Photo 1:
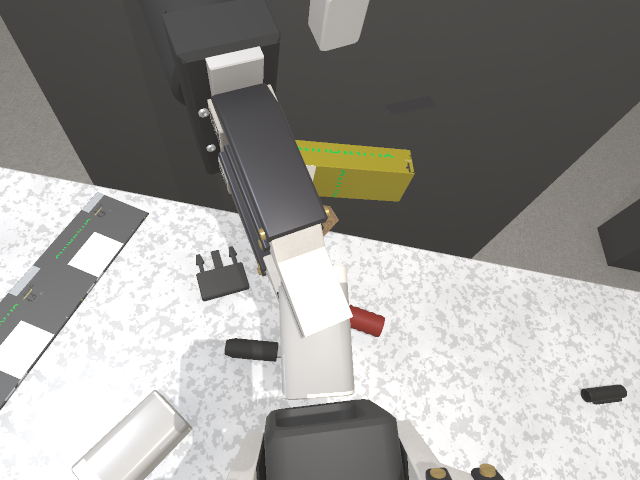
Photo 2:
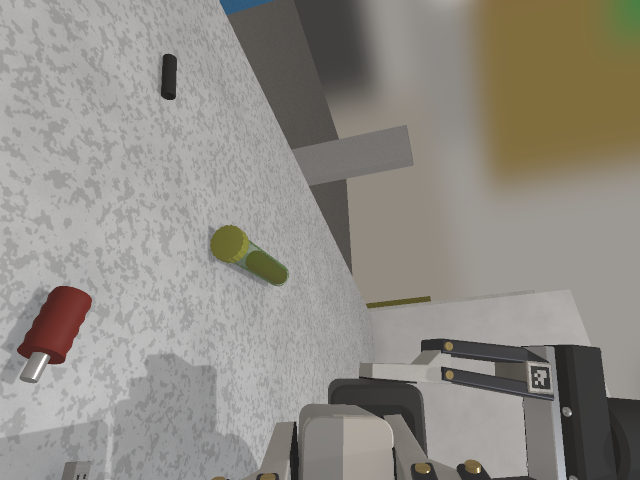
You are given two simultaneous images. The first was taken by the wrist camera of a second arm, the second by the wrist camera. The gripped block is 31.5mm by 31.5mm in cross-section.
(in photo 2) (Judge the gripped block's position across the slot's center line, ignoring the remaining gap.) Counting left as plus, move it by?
-23.8 mm

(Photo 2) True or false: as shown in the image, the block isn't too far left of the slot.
False

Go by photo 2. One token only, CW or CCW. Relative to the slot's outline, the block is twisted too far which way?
CW

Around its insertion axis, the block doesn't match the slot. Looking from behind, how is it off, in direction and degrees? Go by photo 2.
Clockwise by 2.4°

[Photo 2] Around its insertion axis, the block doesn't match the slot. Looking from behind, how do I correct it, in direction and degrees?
Counter-clockwise by 2.4°

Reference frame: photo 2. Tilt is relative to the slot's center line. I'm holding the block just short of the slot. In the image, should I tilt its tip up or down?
Up

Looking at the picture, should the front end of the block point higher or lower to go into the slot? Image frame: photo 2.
higher

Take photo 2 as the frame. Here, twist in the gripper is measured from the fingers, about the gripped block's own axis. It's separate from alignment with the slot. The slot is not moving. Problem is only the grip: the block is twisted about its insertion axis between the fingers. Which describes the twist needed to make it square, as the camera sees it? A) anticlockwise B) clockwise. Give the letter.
A

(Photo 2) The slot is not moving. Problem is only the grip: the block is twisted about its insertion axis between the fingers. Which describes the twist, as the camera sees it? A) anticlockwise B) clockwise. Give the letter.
B

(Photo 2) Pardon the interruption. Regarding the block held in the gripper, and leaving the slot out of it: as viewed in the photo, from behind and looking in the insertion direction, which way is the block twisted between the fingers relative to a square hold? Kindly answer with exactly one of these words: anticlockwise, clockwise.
clockwise

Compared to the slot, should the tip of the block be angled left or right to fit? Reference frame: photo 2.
Right.

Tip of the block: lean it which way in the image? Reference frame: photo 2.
Right

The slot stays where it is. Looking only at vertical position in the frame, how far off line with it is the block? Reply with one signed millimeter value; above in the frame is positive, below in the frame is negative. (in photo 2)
+2.4 mm

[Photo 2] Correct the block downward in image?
Yes
